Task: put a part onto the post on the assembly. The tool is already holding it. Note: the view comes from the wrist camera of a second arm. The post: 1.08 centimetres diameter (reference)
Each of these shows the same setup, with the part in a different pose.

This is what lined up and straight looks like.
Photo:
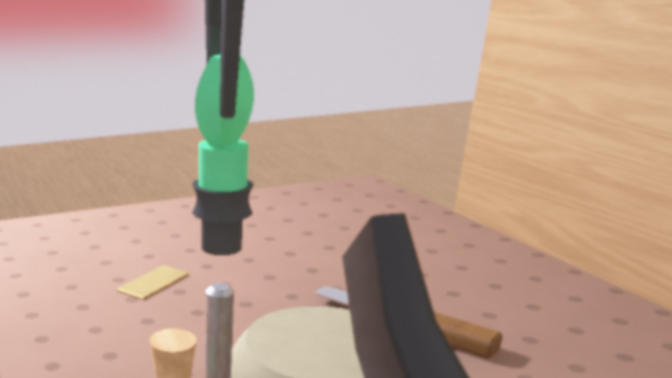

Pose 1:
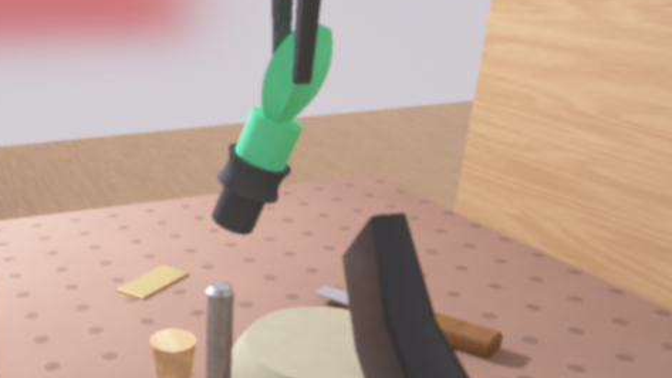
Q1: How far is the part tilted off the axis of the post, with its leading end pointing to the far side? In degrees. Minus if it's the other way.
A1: +4

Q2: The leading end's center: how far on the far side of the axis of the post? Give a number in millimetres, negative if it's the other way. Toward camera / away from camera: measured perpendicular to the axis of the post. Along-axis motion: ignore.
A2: -14

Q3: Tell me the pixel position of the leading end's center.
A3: (231, 223)

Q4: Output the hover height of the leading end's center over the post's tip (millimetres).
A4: 30

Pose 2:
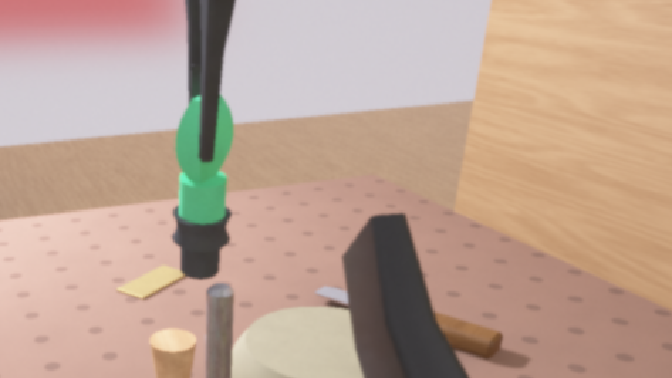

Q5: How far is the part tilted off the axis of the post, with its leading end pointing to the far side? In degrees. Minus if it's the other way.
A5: +7

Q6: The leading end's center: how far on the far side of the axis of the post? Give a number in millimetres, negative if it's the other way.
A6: +9

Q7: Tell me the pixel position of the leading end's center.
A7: (199, 269)

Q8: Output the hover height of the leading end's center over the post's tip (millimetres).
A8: 3

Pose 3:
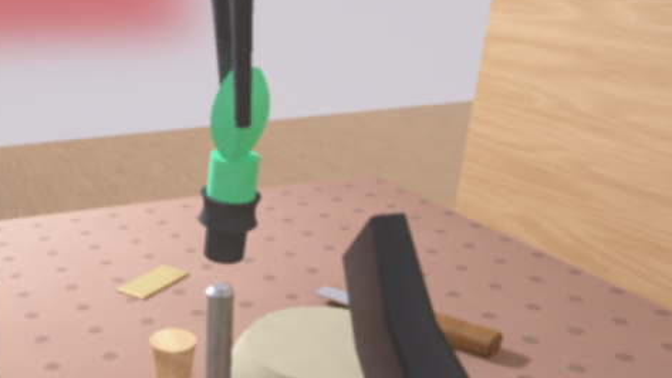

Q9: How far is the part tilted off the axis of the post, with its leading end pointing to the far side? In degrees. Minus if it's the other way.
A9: +4

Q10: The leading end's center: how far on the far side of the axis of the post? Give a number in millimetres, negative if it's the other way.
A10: +2

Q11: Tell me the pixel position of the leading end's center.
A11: (223, 255)

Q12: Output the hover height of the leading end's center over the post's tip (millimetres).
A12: 12

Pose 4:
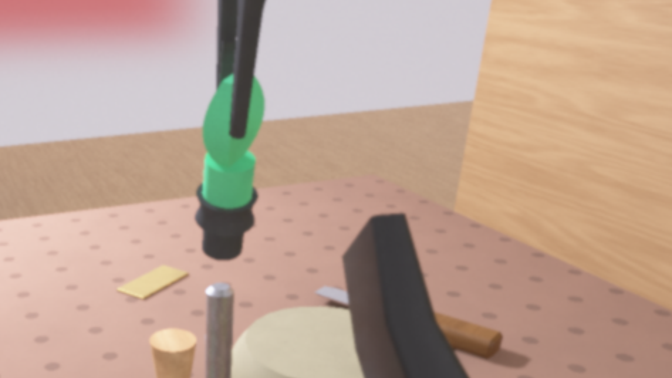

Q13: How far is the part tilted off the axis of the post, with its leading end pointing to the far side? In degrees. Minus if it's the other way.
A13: +17

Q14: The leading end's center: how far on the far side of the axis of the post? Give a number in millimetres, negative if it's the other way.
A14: +4

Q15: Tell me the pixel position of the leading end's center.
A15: (221, 248)

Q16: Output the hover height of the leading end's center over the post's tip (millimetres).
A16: 14

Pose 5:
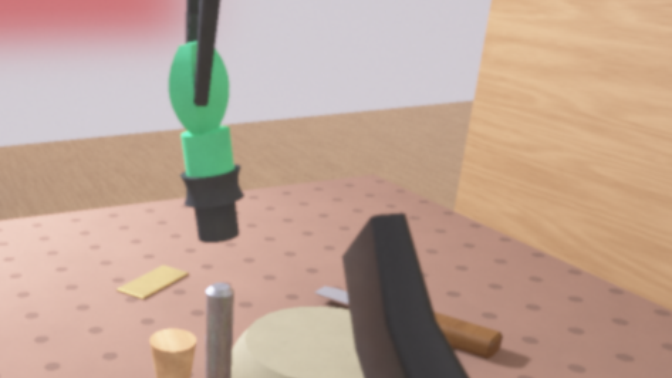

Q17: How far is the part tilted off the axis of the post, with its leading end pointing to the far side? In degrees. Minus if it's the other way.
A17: -4

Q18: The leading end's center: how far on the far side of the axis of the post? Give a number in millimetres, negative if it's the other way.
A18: +1

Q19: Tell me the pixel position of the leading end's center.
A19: (218, 236)

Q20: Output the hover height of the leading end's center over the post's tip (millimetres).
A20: 20

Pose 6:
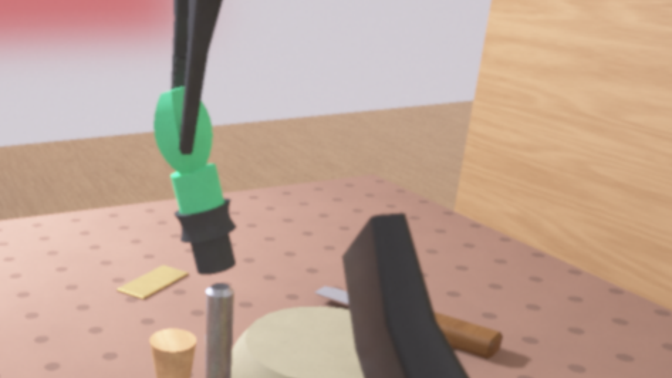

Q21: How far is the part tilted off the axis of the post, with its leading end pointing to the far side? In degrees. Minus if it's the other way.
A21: -7

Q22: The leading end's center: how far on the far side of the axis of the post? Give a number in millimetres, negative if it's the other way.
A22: +7

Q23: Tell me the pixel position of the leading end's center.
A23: (216, 268)

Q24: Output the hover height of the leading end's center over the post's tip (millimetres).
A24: 5

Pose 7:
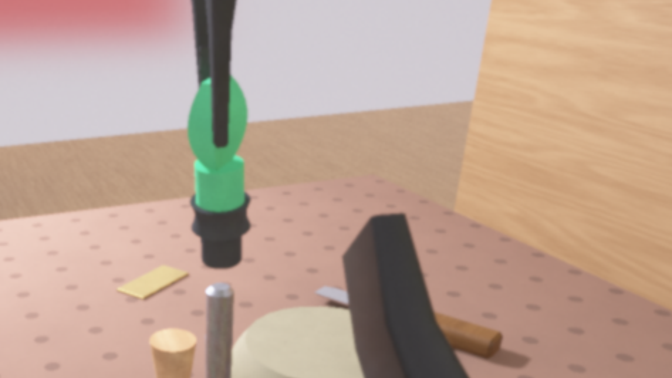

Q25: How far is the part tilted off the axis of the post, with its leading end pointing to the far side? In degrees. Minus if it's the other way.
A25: +9

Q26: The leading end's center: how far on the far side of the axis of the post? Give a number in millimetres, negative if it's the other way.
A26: +3

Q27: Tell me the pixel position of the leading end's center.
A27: (221, 259)

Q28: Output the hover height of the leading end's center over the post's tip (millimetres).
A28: 10
